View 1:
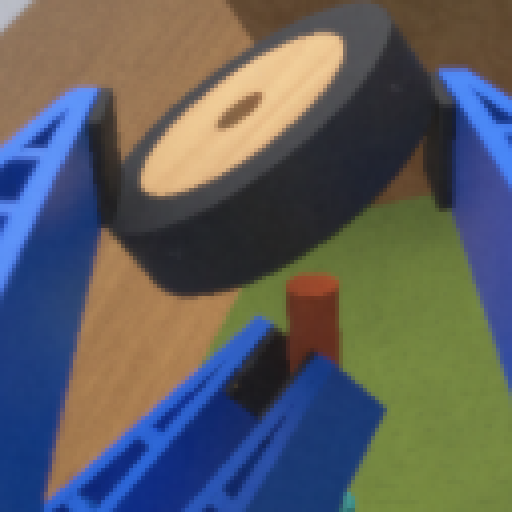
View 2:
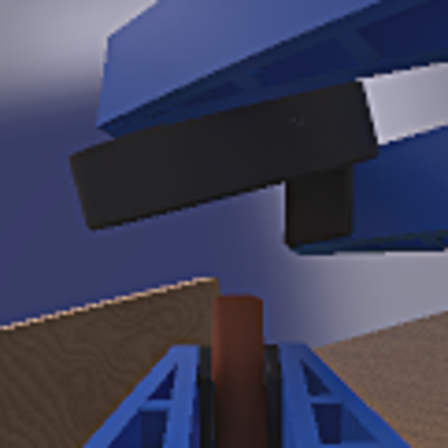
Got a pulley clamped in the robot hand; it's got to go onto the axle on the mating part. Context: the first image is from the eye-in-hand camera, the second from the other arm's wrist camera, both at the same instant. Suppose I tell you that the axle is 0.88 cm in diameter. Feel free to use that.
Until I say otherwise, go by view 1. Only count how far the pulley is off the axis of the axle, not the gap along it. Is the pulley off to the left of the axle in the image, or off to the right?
It's off to the left.
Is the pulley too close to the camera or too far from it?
Too close
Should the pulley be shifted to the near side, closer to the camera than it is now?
No
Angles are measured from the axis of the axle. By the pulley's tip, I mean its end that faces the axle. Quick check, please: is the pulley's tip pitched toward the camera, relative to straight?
No
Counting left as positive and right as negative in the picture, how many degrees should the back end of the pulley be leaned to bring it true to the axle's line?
-32°
